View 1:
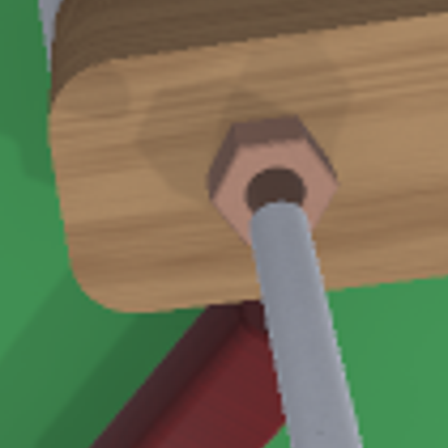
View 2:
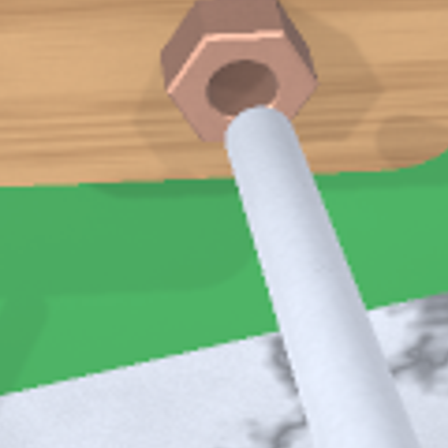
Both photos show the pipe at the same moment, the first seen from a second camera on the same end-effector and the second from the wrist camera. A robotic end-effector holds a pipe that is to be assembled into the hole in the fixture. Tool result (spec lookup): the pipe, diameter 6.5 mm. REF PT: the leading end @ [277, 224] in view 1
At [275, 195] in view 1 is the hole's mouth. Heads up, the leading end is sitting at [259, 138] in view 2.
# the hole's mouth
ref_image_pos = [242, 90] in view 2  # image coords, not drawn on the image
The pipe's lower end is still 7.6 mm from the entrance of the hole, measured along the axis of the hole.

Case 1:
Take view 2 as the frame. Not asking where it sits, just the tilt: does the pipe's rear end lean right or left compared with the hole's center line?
right
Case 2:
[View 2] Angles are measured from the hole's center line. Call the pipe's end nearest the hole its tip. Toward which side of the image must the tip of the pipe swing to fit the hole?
Right
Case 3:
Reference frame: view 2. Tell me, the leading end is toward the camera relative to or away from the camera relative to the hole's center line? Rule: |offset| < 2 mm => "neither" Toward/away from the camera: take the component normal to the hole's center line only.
neither
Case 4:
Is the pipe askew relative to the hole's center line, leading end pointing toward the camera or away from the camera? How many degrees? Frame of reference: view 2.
14° away
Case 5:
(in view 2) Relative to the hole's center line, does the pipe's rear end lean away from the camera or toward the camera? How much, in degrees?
14° toward
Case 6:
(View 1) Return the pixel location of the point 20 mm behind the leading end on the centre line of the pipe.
[306, 354]
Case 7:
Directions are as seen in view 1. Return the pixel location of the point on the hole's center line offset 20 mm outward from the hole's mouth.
[299, 280]
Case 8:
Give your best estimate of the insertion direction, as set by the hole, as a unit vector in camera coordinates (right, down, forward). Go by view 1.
[0.00, -0.57, 0.82]
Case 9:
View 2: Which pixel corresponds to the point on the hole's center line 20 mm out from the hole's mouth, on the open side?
[271, 221]
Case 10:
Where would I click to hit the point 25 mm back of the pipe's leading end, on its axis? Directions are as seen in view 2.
[301, 259]
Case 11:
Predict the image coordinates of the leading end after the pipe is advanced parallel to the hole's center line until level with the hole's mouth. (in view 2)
[249, 92]
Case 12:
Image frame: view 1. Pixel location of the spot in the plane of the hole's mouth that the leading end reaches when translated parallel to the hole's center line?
[269, 193]
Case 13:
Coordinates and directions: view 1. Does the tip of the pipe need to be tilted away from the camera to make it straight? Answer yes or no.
yes
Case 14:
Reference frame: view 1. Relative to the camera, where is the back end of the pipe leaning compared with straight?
Away from the camera
